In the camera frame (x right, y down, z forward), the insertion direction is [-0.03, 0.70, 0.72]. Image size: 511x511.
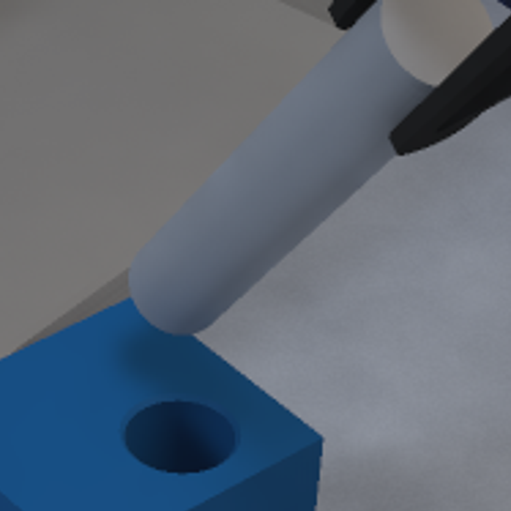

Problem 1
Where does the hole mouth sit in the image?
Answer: (180, 432)
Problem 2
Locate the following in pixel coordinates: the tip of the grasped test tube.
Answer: (174, 288)
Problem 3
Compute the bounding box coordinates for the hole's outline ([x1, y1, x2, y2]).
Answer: [124, 396, 235, 470]
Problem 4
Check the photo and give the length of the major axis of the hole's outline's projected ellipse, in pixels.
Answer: 111 px
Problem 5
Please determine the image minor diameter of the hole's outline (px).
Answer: 72 px
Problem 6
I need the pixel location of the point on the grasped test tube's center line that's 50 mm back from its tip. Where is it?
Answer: (294, 171)
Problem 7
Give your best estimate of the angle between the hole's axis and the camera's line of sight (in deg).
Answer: 49.3 degrees
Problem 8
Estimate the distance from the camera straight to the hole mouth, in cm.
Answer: 44.7 cm
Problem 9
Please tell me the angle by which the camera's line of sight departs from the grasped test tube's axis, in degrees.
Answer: 31.2 degrees
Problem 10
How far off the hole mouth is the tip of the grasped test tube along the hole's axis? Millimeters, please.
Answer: 17.3 mm
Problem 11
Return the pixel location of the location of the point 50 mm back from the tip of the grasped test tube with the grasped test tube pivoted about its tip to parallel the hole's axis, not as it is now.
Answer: (187, 36)
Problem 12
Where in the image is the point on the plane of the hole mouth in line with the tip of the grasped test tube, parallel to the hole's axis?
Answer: (170, 367)
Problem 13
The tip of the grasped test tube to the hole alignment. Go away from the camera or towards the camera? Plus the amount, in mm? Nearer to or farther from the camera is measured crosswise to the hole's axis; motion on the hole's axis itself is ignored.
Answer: towards, 17.6 mm
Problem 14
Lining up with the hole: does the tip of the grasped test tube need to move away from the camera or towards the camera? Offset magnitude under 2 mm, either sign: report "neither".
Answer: towards
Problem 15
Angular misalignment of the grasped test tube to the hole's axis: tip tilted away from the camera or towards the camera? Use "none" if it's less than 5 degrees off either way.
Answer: away
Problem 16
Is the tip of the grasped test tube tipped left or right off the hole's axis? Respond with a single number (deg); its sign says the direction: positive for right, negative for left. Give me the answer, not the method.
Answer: -20.7
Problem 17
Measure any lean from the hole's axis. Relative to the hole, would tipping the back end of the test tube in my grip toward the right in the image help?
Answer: No
